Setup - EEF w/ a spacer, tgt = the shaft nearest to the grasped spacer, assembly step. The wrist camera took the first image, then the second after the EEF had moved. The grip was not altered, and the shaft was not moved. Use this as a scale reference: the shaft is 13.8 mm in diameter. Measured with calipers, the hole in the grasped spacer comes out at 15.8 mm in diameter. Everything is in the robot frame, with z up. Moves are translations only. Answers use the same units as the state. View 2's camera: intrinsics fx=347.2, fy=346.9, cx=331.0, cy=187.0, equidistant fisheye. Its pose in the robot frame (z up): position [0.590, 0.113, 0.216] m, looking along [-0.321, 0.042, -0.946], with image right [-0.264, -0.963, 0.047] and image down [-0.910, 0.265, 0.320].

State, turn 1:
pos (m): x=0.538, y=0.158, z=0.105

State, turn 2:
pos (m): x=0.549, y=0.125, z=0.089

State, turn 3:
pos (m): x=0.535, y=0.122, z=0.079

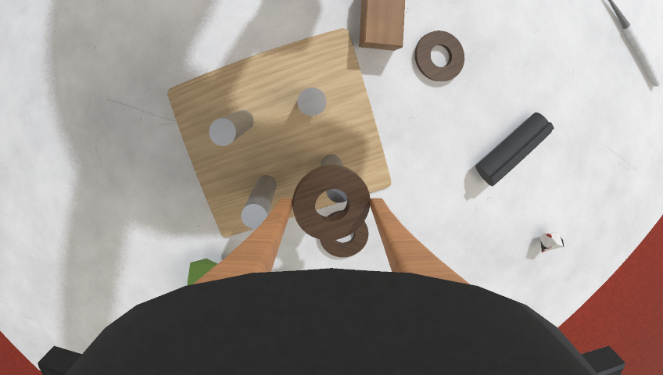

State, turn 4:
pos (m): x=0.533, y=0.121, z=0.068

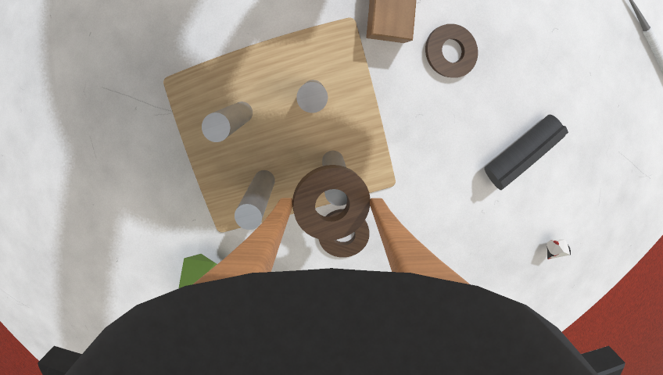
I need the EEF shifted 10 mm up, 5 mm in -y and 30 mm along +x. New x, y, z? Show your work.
Now at x=0.533, y=0.121, z=0.068
Move by x=0.030, y=-0.005, z=0.010
x: 0.533 + 0.030 = 0.563
y: 0.121 - 0.005 = 0.116
z: 0.068 + 0.010 = 0.078
Answer: x=0.563, y=0.116, z=0.078
